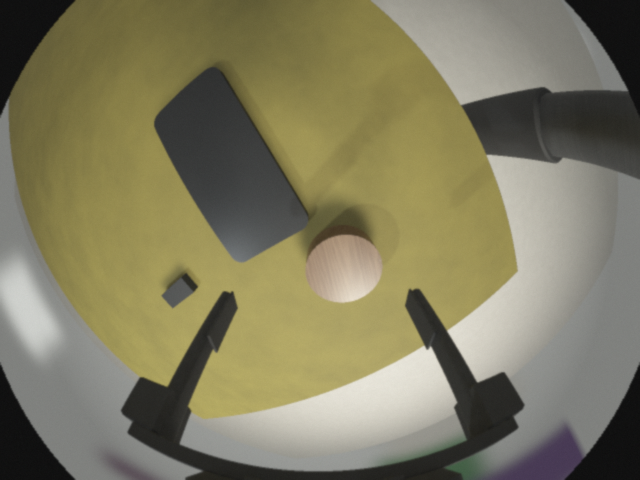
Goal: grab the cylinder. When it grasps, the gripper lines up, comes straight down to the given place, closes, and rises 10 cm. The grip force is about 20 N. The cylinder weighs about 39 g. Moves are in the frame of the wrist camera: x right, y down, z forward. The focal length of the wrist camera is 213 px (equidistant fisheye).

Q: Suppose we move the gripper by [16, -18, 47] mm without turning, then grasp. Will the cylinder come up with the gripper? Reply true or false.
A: true

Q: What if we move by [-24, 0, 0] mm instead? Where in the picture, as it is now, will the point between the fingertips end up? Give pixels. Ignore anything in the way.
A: [279, 301]

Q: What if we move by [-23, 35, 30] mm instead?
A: [290, 333]

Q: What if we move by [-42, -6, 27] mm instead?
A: [261, 281]
